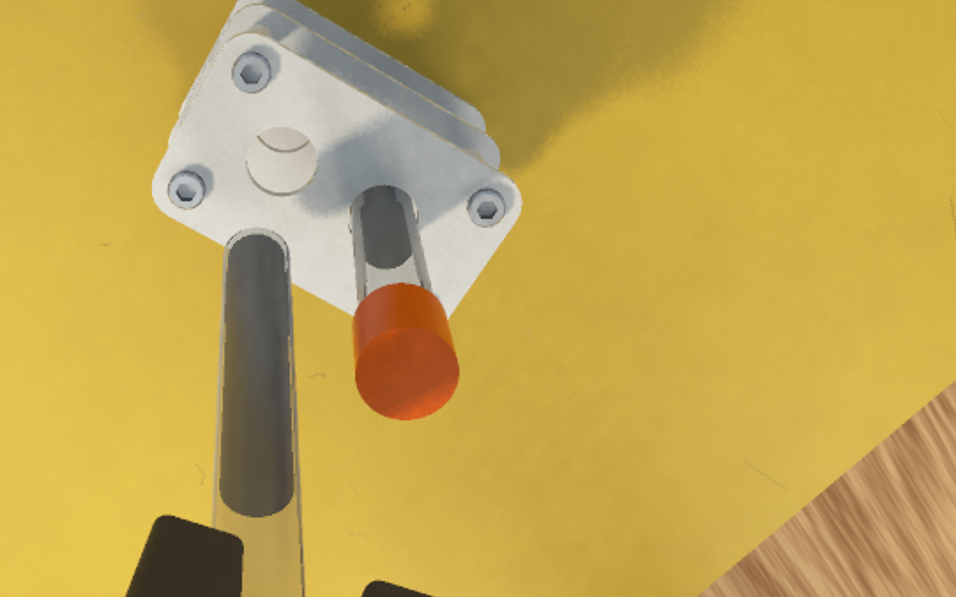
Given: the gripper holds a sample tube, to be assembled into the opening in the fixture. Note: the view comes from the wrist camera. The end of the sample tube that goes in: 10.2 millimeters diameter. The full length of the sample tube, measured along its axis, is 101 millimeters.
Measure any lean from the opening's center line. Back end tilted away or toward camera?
away

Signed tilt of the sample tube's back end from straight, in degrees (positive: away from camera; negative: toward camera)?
+8°

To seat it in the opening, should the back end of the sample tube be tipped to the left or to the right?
left

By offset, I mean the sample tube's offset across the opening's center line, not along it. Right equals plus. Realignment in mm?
2.4 mm

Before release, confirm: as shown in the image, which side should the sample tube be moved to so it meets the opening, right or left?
Right

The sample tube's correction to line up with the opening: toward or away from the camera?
Toward

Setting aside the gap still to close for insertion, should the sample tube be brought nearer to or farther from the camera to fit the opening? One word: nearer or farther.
nearer
